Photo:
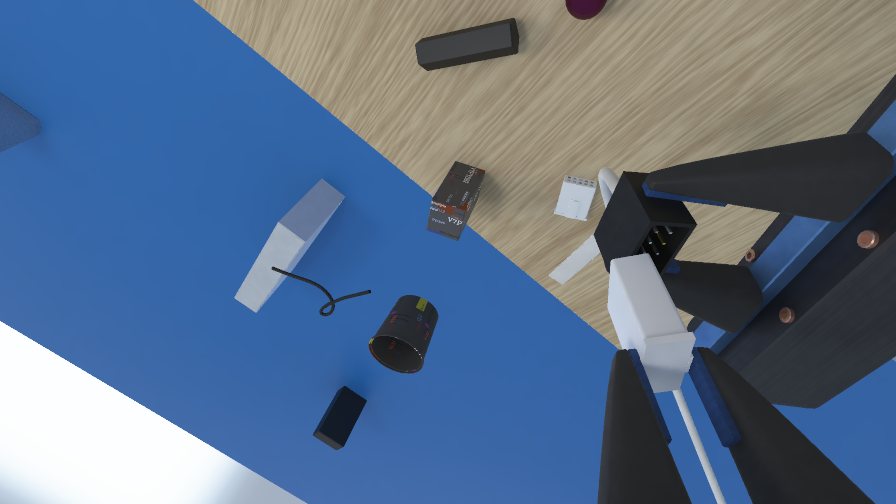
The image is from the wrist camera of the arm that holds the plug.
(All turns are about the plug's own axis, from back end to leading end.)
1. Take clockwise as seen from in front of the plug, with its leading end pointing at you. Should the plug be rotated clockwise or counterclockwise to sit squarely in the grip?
counterclockwise
